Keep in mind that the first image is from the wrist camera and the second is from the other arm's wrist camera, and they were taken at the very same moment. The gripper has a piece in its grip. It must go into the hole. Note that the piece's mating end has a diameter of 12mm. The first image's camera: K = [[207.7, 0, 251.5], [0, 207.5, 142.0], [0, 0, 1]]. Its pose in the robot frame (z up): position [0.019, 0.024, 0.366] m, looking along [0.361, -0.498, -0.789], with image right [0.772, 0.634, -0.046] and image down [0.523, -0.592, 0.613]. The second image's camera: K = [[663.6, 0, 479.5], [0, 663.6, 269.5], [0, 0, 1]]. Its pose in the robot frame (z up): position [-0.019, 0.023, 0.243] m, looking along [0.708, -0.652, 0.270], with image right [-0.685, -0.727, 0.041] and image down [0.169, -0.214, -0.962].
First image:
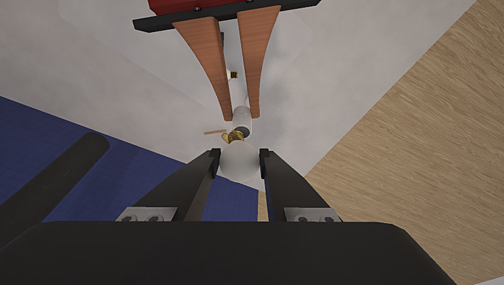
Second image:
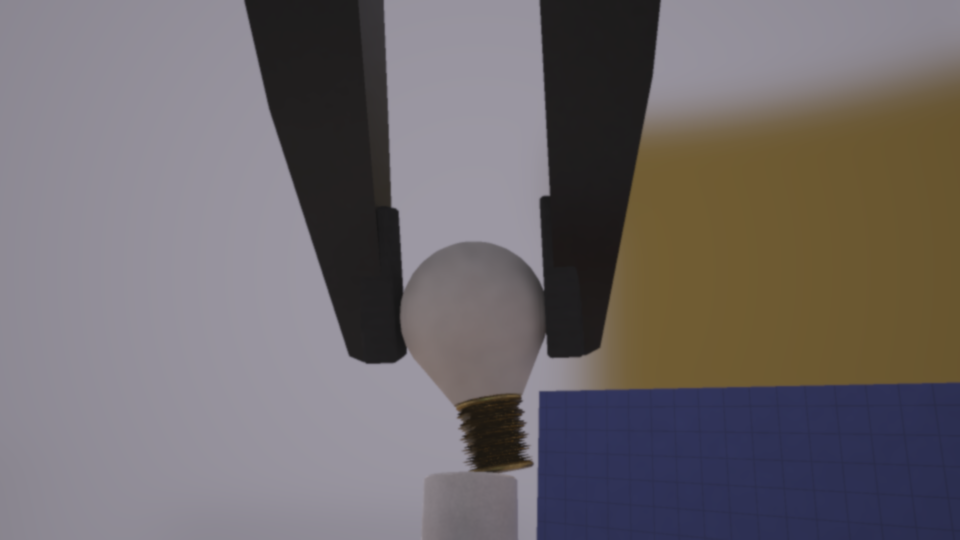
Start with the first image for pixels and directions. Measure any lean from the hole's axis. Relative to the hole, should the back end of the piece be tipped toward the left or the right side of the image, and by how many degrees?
Toward the left side, 8 degrees

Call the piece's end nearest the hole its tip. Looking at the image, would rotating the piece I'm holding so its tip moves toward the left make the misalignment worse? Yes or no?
Yes

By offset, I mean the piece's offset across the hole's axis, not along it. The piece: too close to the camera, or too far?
Too far

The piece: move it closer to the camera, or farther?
Closer

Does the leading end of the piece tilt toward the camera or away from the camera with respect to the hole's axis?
Away
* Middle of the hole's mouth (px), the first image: x=241, y=132
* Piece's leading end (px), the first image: x=235, y=136
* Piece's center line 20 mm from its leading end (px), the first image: x=238, y=154
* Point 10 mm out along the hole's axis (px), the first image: x=241, y=142
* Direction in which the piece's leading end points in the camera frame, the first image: [-0.16, -0.63, 0.76]
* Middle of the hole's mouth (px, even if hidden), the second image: x=470, y=477
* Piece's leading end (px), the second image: x=500, y=472
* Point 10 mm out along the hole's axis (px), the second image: x=471, y=416
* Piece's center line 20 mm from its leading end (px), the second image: x=480, y=355
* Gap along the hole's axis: 1.2 mm
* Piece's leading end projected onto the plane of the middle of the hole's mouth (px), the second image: x=500, y=479
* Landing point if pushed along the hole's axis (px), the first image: x=235, y=135

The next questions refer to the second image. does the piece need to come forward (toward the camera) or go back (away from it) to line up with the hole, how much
forward, 2.2 mm

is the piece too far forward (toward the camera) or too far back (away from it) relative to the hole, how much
too far back, 2.2 mm
